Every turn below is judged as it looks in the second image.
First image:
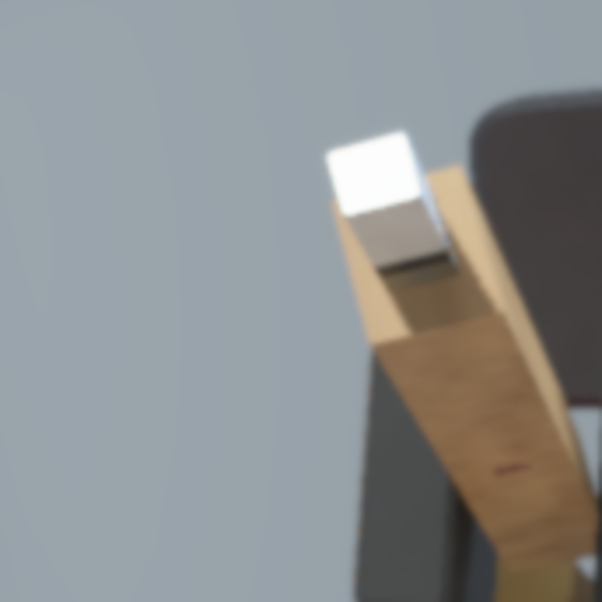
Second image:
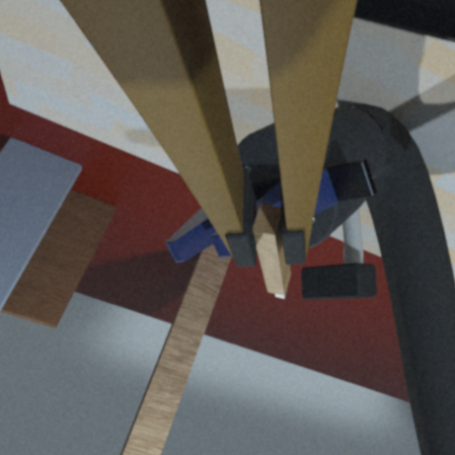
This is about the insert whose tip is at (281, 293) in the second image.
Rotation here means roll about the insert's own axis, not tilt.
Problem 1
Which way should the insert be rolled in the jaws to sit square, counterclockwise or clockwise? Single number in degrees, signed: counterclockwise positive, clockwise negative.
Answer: 16
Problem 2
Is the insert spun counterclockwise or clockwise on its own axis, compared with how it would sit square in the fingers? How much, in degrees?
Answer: 16° clockwise
